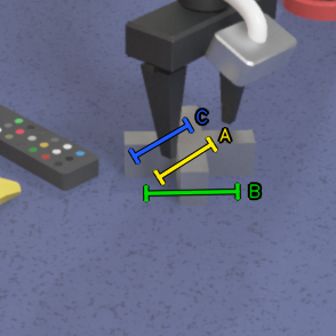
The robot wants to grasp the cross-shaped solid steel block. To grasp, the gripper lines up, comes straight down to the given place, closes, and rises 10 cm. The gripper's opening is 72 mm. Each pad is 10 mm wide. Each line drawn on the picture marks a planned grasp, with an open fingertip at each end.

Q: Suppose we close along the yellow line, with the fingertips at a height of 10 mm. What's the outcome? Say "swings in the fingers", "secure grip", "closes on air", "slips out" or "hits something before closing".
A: secure grip
